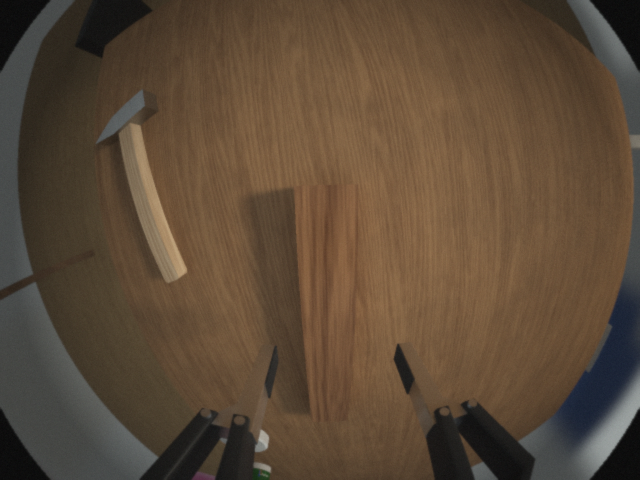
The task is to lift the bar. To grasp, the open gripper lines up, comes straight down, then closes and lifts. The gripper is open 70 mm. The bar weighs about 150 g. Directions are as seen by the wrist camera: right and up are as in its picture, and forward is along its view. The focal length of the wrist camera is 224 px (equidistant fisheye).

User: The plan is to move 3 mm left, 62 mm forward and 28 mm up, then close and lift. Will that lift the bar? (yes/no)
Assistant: yes

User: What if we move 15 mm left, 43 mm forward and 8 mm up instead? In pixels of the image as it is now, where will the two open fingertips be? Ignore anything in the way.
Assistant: [268, 316] and [360, 317]

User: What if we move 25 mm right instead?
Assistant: [319, 354] and [431, 346]
